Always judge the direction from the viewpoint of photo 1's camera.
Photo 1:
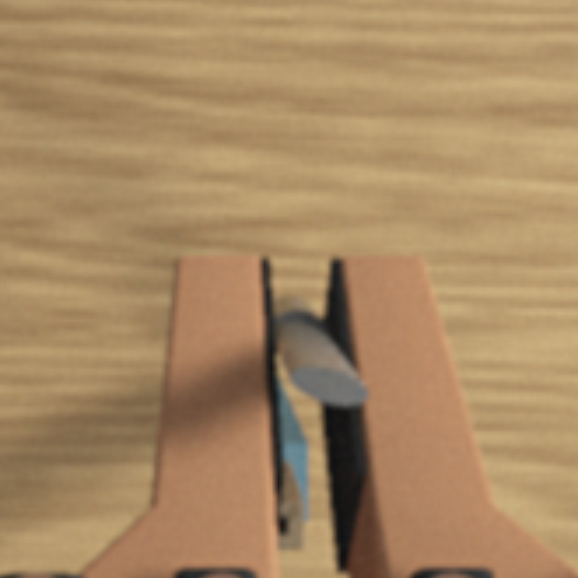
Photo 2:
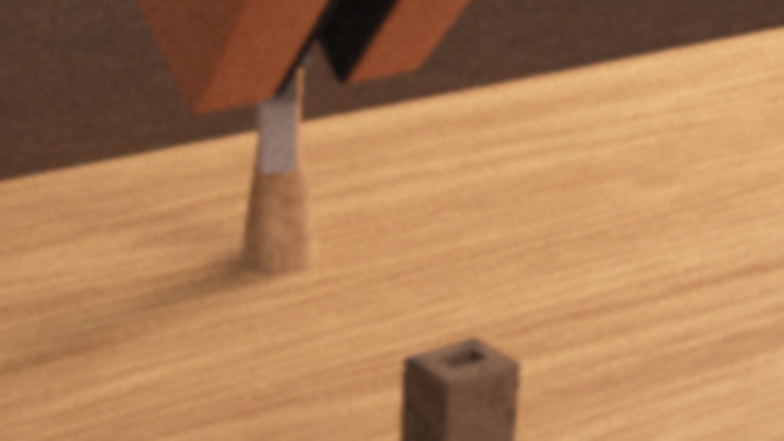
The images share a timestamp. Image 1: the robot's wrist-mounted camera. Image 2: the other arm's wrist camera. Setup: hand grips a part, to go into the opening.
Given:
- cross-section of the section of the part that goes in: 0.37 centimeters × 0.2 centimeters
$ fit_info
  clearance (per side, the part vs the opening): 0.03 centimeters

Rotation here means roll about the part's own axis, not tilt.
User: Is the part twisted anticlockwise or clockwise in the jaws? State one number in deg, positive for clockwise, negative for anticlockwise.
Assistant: 15
